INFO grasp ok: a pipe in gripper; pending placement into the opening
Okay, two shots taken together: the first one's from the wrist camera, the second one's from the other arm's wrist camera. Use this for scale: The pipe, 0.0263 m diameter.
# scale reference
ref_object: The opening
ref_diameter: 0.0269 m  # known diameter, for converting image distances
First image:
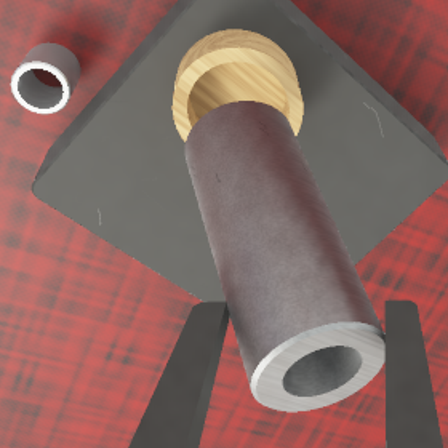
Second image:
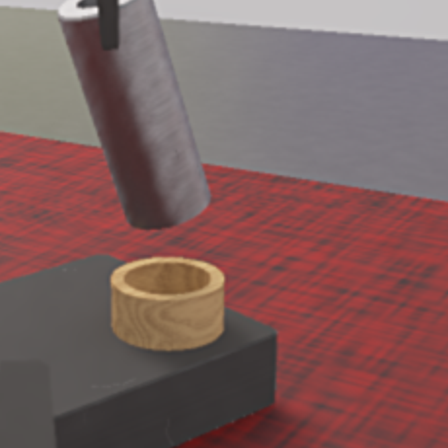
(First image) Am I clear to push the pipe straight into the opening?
Not yet. Tilt the pipe's back end 11° left and 14° toward the camera, pivoting on its tip. Then slide it straight in.
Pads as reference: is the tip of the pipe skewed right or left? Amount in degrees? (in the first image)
Left, 20°
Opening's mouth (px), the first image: (238, 110)
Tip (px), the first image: (240, 146)
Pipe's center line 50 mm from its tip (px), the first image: (297, 302)
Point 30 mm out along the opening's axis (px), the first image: (241, 159)
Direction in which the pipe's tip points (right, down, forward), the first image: [-0.35, -0.69, 0.64]
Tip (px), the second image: (167, 206)
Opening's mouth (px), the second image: (167, 277)
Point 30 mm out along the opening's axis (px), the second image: (167, 184)
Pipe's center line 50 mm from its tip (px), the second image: (119, 53)
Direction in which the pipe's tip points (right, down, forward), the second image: [0.30, 0.83, 0.46]
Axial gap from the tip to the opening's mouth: 23.0 mm
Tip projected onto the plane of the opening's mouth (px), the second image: (168, 277)
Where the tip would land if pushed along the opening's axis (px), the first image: (238, 109)
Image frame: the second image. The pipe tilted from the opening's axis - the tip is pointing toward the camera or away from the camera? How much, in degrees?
Away, 10°
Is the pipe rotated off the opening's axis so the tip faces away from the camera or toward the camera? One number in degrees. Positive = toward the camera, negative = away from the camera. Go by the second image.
-10
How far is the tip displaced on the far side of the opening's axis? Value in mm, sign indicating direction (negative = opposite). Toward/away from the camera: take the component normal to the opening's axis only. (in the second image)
0.0
